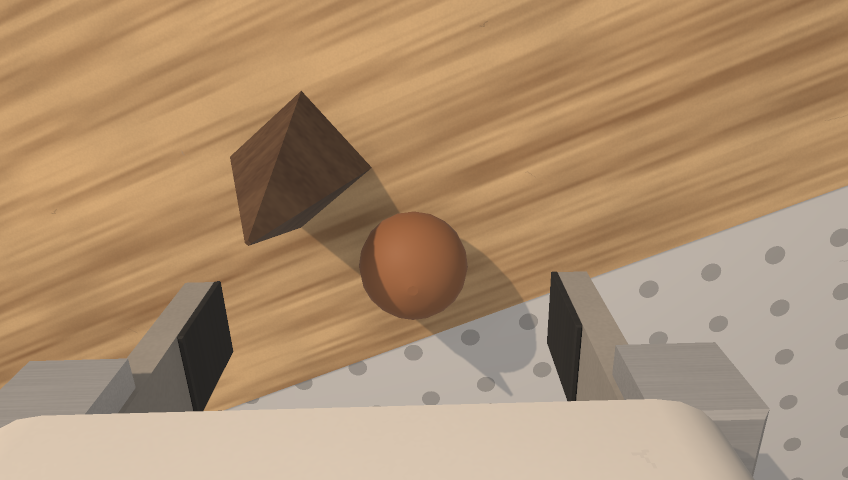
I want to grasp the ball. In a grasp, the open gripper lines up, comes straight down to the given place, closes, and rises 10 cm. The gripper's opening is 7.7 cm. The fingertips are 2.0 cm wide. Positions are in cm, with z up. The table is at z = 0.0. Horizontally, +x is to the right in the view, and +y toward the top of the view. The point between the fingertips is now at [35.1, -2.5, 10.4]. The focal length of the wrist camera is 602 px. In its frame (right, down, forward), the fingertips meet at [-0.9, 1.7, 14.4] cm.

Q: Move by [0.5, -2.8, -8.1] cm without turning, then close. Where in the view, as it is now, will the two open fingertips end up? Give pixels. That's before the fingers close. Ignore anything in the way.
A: [311, 271] and [513, 265]

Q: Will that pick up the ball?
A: Yes

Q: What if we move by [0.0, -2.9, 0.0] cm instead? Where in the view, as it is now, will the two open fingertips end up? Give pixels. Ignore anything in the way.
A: [242, 413] and [539, 405]

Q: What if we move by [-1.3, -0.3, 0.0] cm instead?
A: [176, 329] and [494, 320]

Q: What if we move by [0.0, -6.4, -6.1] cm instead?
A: [297, 381] and [502, 375]
